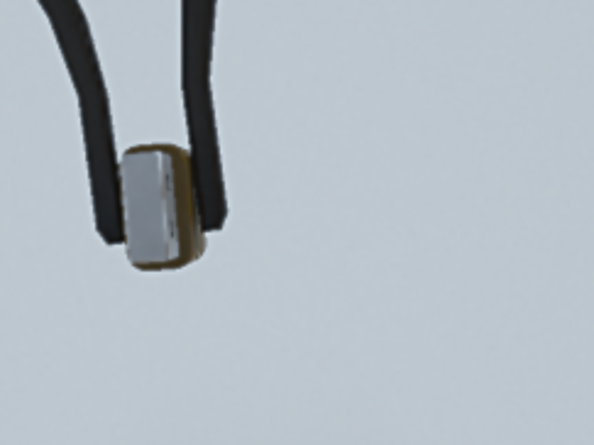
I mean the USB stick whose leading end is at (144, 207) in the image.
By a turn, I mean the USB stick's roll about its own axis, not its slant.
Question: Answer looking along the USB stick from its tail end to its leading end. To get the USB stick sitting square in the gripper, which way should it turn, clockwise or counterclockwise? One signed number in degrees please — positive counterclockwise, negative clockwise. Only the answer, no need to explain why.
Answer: -3
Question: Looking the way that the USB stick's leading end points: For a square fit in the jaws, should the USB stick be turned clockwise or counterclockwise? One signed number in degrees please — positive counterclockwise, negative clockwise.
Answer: -3
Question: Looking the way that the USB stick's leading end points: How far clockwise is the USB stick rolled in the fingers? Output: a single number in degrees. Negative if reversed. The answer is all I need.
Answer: -3
